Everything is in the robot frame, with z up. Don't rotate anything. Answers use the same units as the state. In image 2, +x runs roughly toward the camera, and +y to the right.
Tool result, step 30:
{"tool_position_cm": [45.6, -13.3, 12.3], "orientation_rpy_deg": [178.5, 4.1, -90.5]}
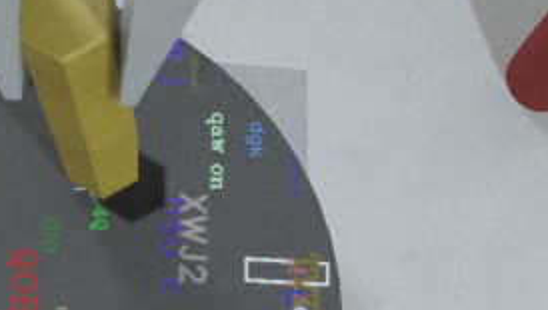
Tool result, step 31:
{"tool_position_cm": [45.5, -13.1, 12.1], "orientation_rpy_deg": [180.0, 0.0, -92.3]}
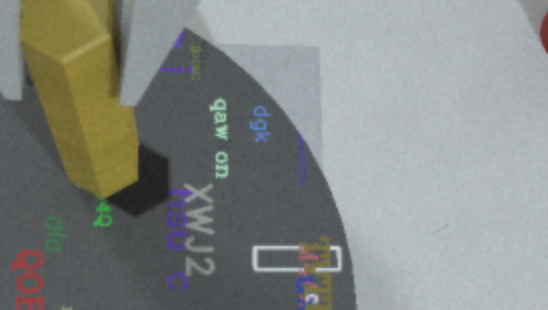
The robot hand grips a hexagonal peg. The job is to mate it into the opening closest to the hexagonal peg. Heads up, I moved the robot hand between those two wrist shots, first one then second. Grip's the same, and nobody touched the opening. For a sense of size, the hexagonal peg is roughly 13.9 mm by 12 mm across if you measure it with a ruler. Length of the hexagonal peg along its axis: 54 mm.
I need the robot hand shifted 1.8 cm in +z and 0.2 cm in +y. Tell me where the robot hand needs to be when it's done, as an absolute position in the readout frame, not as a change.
[45.5, -12.9, 13.9]

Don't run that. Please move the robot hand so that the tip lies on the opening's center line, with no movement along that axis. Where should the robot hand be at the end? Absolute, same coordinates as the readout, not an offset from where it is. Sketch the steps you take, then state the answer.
Now at [45.5, -13.1, 12.1]
Move by [0.2, 0.5, 0.0]
x: 45.5 + 0.2 = 45.7
y: -13.1 + 0.5 = -12.6
z: 12.1 + 0.0 = 12.1
So: [45.7, -12.6, 12.1]

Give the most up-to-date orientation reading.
[180.0, 0.0, -92.3]
